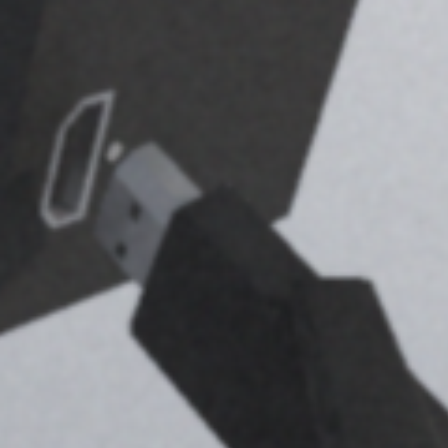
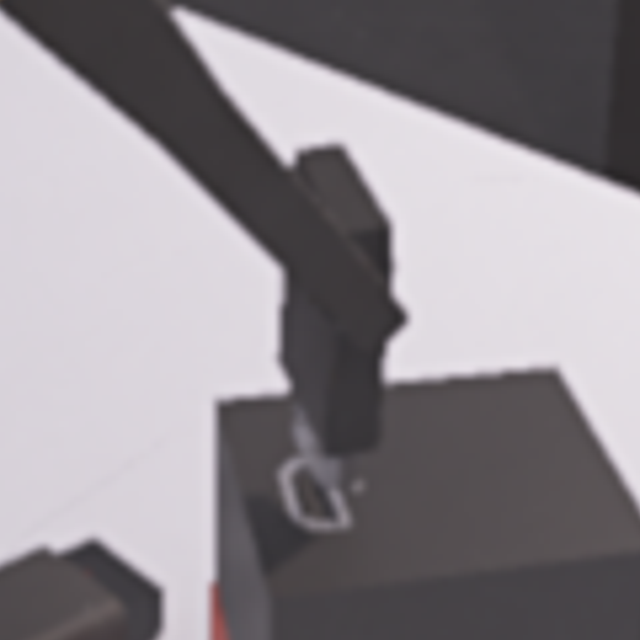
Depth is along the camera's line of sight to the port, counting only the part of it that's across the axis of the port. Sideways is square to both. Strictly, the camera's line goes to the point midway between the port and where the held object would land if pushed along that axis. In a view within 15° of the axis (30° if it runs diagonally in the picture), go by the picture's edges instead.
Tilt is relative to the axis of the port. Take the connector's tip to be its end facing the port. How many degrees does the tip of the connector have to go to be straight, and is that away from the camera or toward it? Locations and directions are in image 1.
7°, away from the camera

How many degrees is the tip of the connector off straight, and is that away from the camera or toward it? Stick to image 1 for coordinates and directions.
7°, toward the camera

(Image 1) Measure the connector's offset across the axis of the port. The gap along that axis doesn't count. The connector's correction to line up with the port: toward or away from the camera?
Toward

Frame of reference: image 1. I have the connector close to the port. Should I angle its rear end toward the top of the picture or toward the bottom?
Top

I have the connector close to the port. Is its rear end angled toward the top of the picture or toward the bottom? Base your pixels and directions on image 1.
Bottom

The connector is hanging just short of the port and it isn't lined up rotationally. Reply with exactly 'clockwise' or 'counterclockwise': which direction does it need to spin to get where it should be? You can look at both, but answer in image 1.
clockwise

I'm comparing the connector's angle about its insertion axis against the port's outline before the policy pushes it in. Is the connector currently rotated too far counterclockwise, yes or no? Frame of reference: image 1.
Yes.

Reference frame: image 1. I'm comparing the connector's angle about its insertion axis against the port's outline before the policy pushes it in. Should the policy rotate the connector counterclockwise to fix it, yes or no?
No.
